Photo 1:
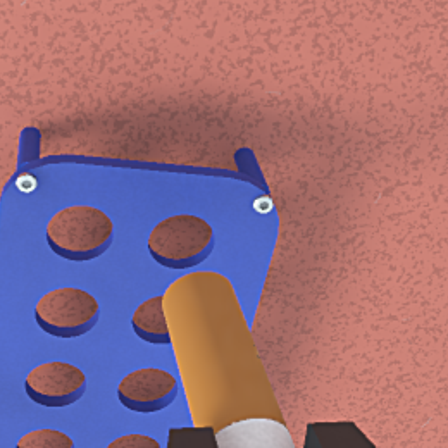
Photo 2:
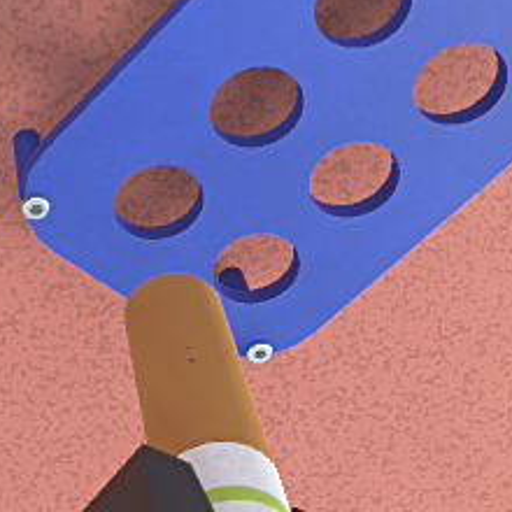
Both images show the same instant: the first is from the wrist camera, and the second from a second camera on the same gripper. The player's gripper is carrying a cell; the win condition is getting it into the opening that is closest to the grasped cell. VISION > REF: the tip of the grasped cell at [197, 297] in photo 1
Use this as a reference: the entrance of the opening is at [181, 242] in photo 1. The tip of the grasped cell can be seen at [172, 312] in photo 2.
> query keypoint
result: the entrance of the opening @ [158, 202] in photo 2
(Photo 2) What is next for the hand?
Swing the cell's rear end 6° away from the camera, pivoting on its tip. Shift the cell 3 mm right and 3 mm toward the camera. Then guide it straight in.
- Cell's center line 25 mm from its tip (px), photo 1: [234, 411]
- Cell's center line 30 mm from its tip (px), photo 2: [215, 479]
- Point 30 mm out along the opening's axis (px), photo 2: [201, 340]
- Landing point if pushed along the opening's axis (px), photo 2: [146, 219]
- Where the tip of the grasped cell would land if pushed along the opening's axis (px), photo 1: [181, 228]
